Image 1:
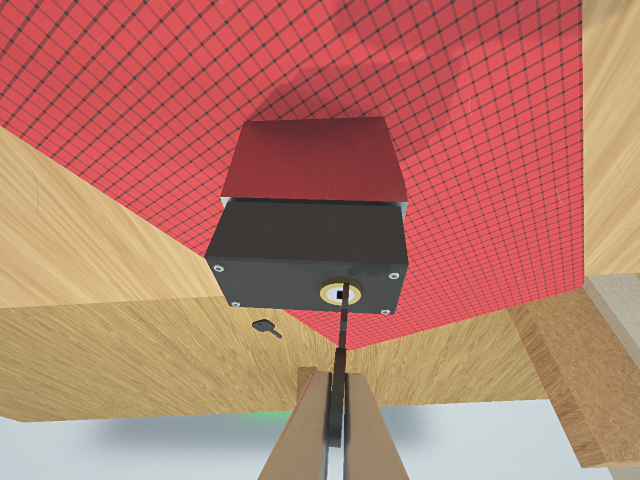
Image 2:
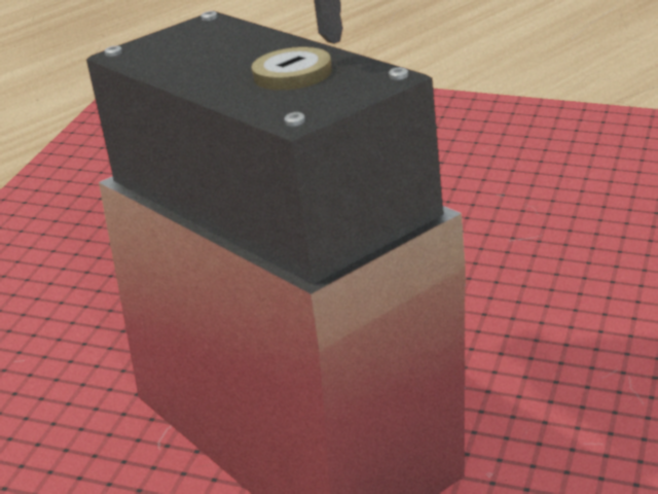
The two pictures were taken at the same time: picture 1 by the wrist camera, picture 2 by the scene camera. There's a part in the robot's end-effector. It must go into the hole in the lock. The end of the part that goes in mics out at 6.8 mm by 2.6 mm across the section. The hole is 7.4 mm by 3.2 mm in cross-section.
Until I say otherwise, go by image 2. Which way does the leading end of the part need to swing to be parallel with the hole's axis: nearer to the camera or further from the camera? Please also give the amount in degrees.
further, 2°
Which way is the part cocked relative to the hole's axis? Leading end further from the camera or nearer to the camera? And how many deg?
nearer, 2°
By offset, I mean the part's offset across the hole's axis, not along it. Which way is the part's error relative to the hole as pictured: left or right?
Right
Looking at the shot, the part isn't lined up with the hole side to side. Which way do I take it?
Left
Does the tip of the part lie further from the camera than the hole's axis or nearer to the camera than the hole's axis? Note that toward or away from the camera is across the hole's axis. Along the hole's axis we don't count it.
further
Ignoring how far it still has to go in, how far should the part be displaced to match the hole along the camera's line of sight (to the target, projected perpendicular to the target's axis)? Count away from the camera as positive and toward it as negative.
-4.8 mm
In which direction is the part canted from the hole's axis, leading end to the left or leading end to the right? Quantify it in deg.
right, 1°
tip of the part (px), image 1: [346, 284]
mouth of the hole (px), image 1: [340, 294]
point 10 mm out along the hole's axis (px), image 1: [339, 314]
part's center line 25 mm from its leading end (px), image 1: [342, 340]
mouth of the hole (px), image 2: [291, 61]
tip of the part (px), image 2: [333, 42]
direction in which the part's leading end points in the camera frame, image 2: [0.13, 0.88, 0.45]
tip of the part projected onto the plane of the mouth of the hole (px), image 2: [334, 48]
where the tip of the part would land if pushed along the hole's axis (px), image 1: [346, 280]
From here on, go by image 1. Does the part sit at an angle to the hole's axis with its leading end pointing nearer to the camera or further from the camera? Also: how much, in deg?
further, 1°
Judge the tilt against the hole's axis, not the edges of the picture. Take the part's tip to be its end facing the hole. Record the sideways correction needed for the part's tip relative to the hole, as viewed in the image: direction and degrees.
Left, 2°
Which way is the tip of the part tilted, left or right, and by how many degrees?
Right, 2 degrees
